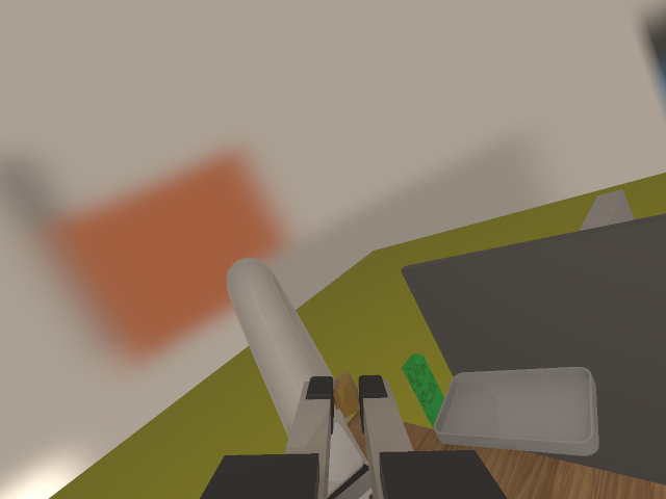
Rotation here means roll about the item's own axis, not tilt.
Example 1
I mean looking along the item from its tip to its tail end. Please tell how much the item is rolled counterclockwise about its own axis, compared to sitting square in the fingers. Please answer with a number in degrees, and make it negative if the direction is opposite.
-26
